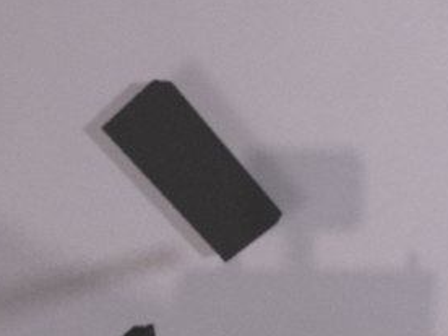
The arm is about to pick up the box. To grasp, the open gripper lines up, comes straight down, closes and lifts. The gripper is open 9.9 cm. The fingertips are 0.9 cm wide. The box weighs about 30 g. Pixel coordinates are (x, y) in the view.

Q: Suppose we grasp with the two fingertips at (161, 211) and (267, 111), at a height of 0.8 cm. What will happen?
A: It's held firmly, and lifts cleanly.
